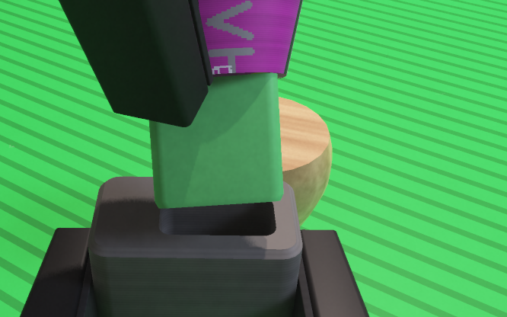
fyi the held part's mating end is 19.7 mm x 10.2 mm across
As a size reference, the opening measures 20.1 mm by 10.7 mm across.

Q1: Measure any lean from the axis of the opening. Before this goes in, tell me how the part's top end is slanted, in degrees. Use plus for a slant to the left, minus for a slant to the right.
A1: +6°
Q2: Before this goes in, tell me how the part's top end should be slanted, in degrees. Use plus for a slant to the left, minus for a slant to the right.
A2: -6°
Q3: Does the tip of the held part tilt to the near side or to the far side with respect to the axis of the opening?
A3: Near side
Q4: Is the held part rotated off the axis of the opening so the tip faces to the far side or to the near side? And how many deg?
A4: 35° to the near side
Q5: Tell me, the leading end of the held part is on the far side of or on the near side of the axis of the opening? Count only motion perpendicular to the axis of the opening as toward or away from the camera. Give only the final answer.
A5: Near side
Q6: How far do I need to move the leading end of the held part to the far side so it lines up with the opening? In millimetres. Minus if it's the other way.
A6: 7.6
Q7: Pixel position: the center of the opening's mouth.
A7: [217, 215]
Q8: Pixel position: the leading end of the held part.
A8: [219, 202]
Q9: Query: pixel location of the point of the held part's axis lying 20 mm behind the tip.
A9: [211, 73]
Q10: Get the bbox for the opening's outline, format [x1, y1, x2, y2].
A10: [157, 195, 277, 236]
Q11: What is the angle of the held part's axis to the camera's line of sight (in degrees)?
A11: 86
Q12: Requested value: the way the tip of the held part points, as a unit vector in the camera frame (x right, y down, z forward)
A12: [0.07, 0.99, 0.10]
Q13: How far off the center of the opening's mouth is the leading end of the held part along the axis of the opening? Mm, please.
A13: 8.8 mm
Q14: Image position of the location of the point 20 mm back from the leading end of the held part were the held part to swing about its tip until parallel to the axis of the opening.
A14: [223, 88]
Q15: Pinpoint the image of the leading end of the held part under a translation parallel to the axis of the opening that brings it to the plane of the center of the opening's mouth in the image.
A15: [217, 244]
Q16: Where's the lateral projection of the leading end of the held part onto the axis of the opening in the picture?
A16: [218, 174]
